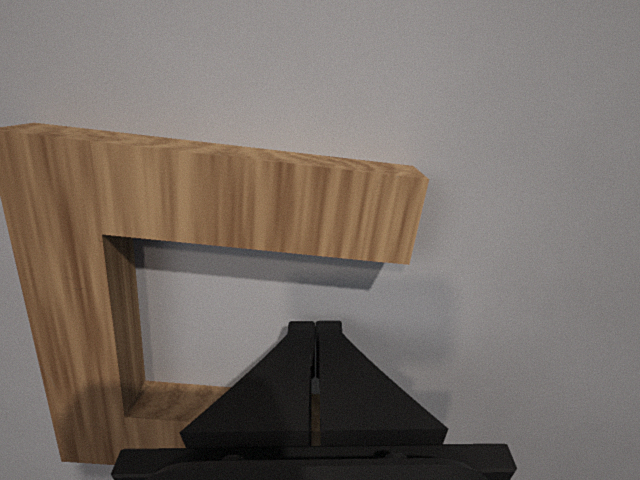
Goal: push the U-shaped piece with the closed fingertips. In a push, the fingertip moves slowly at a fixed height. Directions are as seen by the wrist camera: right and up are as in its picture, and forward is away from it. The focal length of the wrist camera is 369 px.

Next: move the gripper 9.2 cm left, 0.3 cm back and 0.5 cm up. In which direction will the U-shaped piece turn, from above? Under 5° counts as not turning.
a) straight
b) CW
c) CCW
a

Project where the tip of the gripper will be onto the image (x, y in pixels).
(40, 313)

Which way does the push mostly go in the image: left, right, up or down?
left
